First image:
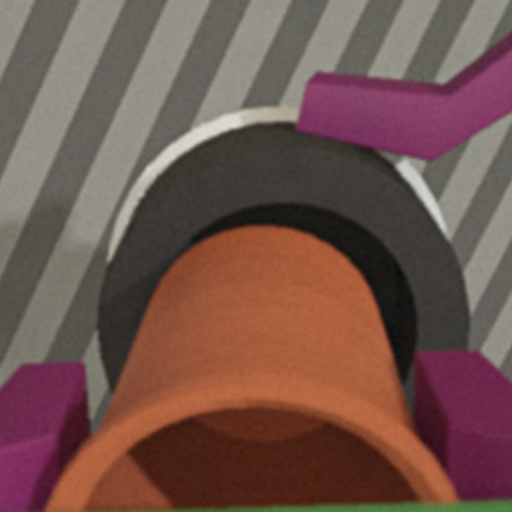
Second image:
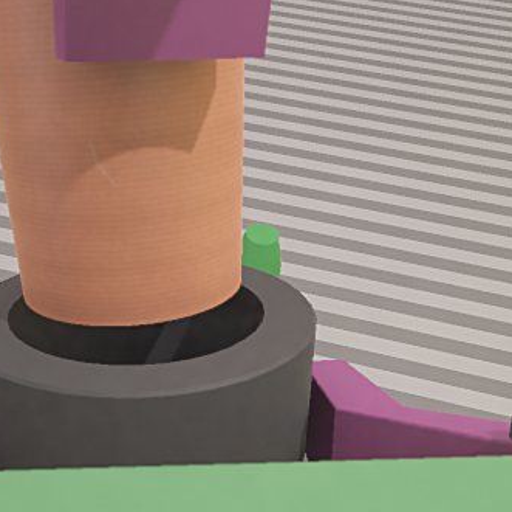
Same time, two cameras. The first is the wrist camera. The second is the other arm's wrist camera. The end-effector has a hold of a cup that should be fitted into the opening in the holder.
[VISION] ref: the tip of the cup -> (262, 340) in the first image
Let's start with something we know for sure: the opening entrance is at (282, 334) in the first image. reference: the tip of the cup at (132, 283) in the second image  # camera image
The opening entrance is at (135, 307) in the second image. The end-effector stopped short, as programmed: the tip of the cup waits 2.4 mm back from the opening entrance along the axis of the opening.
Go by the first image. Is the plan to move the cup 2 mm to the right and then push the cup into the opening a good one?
Not yet. Tilt the cup's back end 2.3° toward the viewer, pivoting on its tip. Then make that move, and slide it straight in.
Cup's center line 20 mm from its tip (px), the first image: (259, 416)
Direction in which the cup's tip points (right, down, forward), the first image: [0.04, -0.38, 0.92]
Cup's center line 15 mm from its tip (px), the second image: (122, 161)
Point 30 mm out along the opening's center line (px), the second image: (127, 42)
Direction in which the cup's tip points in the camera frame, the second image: [0.08, 0.90, 0.43]
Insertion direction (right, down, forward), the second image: [0.03, 0.90, 0.44]
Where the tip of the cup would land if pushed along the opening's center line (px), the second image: (132, 300)
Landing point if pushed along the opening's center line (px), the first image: (262, 333)
